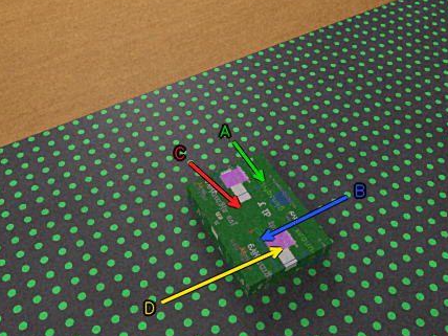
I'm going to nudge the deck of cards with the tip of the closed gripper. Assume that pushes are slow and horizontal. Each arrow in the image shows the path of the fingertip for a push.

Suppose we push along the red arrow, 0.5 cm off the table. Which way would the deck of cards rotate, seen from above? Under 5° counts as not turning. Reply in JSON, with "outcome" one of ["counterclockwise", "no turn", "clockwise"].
{"outcome": "no turn"}
